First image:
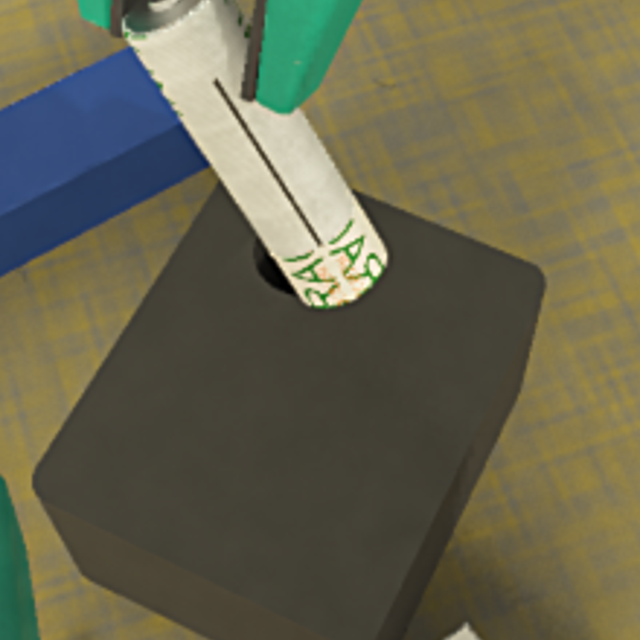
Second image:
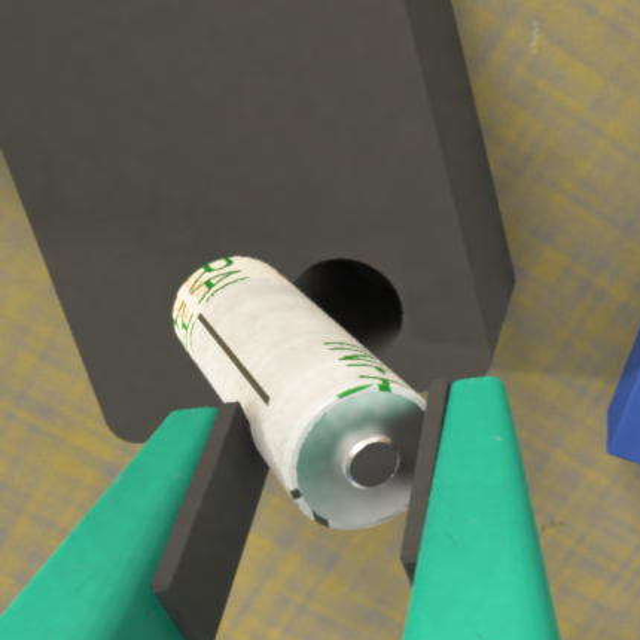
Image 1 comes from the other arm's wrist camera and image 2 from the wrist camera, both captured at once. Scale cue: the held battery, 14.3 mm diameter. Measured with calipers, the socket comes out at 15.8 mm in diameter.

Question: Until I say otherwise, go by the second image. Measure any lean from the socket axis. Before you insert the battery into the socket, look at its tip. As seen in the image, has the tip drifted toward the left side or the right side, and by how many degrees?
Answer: The left side, 32 degrees
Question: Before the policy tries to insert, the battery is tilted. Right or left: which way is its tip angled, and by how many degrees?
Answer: Left, 32 degrees
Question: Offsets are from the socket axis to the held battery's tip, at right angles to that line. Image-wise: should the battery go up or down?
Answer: Down
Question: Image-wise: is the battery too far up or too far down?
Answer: Too far up
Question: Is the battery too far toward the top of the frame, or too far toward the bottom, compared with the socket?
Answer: Too far toward the top
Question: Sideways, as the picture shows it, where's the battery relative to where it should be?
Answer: Too far left
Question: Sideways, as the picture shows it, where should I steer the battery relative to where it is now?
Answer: Further right
